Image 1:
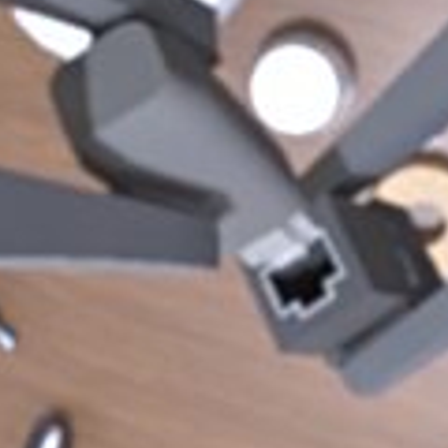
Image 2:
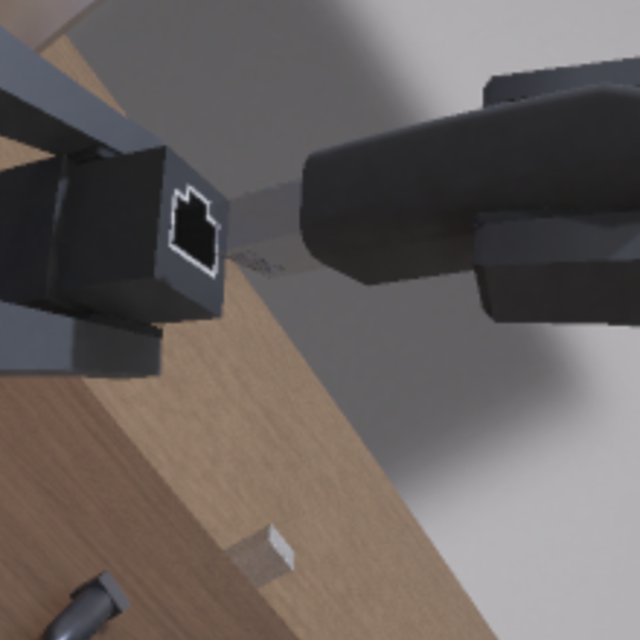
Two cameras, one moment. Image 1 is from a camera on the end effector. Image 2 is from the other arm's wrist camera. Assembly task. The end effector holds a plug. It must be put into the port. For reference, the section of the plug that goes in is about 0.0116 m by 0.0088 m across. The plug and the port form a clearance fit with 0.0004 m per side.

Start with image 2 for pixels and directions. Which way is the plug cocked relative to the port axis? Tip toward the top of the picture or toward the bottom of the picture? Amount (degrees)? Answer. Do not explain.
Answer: Down, 5°
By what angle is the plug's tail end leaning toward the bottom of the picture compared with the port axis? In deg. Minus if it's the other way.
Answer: -5
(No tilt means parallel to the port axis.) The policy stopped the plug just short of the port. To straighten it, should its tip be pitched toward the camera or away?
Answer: Its tip should be pitched toward the camera.
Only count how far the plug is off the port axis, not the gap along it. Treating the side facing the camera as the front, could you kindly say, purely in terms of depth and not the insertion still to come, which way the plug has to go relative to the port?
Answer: Toward the back
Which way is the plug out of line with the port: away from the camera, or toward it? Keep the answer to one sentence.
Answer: It is out of line toward the camera.
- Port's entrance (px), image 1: (301,273)
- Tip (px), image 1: (278,231)
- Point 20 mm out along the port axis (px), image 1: (229,260)
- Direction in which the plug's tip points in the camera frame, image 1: [0.24, 0.17, 0.96]
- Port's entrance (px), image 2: (195,235)
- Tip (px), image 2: (244,242)
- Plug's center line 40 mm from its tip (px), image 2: (540,182)
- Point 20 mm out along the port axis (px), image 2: (331,217)
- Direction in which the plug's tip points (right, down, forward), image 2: [-0.79, 0.01, 0.61]
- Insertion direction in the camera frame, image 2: [-0.93, 0.00, 0.37]
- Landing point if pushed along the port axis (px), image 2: (179,251)
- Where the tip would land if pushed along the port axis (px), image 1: (311,239)
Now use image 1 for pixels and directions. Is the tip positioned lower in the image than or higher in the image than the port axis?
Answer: Higher
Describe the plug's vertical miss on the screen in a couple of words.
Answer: Too far up
